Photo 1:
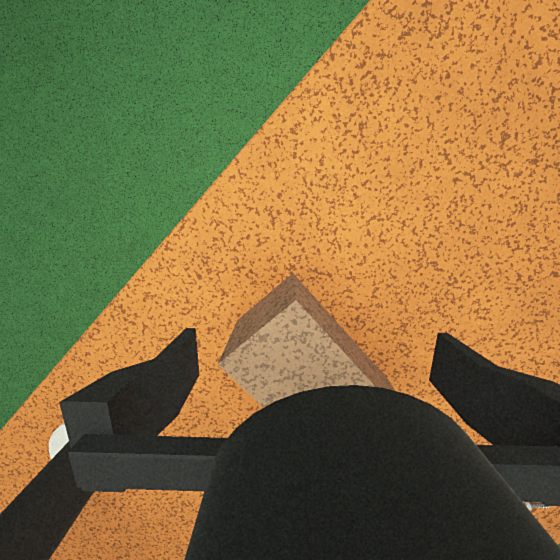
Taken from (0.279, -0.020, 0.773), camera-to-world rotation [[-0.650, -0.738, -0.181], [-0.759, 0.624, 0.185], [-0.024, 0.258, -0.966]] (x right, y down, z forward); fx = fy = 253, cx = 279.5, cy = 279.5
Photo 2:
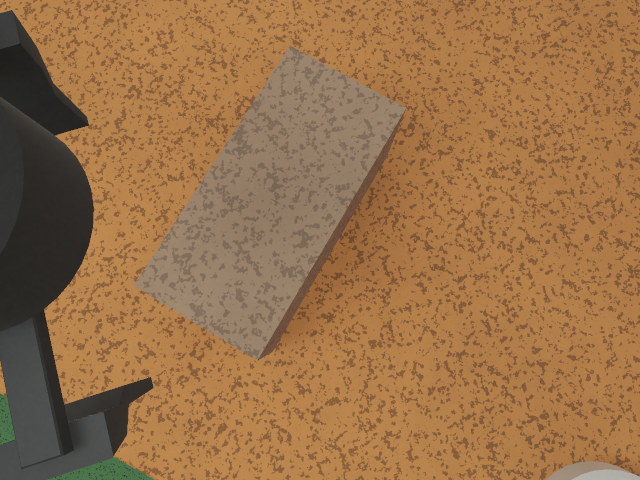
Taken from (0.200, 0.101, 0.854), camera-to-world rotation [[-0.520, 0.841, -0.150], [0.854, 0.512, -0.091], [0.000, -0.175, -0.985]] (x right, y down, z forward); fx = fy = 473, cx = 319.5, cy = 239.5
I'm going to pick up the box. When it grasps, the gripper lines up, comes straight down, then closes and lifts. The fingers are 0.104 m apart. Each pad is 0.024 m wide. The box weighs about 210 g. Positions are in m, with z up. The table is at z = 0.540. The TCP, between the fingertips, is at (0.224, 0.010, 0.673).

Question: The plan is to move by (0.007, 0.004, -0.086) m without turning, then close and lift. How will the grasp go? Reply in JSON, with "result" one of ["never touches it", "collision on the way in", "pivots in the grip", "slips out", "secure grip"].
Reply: {"result": "slips out"}

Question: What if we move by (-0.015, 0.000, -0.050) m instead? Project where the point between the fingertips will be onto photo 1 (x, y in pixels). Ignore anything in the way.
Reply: (320, 328)

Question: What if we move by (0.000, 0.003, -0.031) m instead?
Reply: (303, 327)

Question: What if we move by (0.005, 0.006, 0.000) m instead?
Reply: (296, 354)

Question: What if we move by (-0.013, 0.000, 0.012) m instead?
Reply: (338, 393)

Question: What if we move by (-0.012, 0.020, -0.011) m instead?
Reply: (296, 381)

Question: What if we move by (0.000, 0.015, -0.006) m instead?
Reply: (287, 366)

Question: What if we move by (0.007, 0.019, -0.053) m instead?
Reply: (276, 319)

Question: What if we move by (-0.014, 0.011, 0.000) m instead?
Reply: (313, 389)
